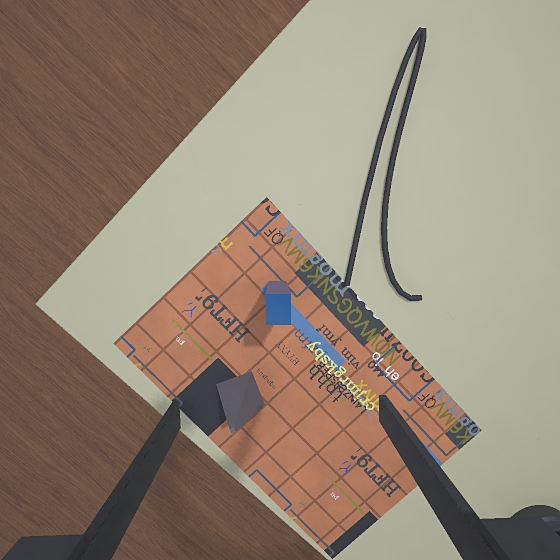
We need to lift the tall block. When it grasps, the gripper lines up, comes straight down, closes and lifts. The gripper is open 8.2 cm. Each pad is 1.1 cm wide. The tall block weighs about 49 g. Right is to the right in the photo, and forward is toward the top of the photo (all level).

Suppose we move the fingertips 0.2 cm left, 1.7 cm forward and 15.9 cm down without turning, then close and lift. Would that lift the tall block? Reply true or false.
true

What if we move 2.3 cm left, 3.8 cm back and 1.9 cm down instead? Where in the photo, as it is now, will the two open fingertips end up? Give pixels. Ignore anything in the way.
[145, 470] and [315, 464]

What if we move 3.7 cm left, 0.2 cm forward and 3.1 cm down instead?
[125, 380] and [287, 375]

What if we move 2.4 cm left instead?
[122, 414] and [321, 407]

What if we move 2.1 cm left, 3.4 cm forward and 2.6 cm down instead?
[149, 320] and [319, 315]
